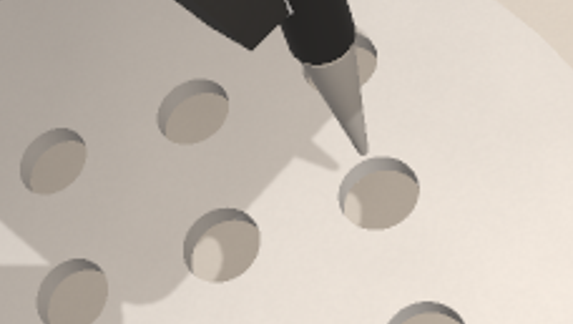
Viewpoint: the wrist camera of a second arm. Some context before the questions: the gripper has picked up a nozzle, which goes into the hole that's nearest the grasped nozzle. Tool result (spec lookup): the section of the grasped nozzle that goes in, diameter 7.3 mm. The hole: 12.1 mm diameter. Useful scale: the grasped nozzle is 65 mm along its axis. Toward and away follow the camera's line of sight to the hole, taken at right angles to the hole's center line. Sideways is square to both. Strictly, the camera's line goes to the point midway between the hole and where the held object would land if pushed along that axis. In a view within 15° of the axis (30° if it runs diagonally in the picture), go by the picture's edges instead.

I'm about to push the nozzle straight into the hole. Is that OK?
Yes. It's lined up and straight, so slide it straight in.
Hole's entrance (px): [378, 192]
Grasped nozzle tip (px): [363, 151]
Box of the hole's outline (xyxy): [338, 156, 419, 230]
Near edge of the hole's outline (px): [391, 227]
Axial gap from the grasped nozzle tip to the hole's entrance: 12.5 mm
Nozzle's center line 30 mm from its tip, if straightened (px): [317, 23]
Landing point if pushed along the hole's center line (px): [378, 192]
